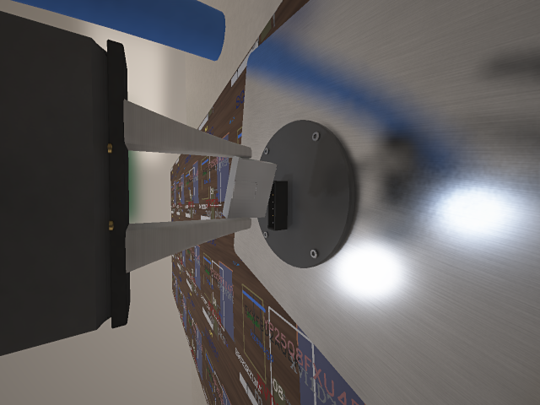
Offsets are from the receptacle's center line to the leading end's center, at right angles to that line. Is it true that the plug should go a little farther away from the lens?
Yes

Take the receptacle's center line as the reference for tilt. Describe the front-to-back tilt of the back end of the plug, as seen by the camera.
Leaning toward the camera

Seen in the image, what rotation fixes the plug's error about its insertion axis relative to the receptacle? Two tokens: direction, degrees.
anticlockwise 17

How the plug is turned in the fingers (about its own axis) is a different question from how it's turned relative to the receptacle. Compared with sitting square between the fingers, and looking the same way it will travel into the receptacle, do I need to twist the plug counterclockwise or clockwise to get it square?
counterclockwise

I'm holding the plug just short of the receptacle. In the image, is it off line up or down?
up

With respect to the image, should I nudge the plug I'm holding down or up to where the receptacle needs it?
down

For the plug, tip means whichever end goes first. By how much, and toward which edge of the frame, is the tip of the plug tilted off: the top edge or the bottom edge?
3° toward the bottom edge

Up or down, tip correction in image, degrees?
Up 3°

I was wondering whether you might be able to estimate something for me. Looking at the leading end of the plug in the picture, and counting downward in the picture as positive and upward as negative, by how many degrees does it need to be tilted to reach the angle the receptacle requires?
-3°
